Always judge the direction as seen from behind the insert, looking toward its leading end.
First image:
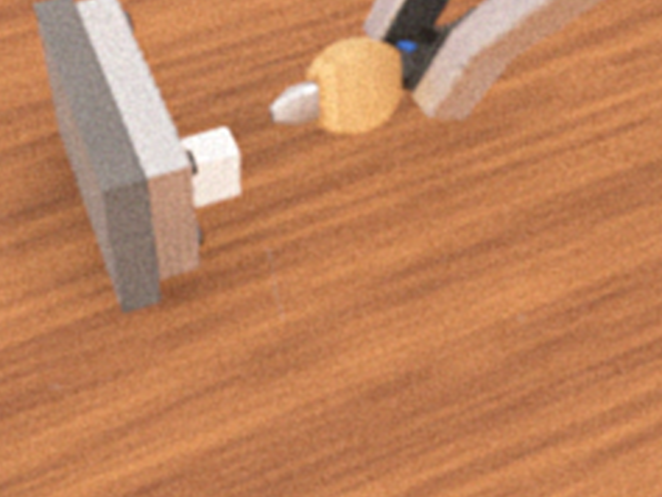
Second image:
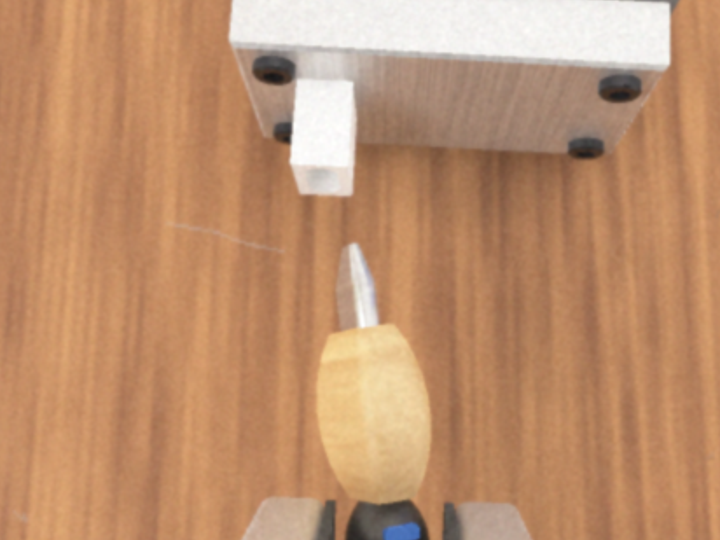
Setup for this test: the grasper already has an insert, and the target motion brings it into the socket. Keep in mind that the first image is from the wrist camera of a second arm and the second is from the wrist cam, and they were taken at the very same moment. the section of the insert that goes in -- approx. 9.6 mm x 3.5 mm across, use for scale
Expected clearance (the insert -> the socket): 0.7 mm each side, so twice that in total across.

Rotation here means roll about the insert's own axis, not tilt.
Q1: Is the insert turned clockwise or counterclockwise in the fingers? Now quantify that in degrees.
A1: Clockwise, 22.3 degrees

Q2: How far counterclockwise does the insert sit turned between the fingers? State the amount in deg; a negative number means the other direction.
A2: -22.3
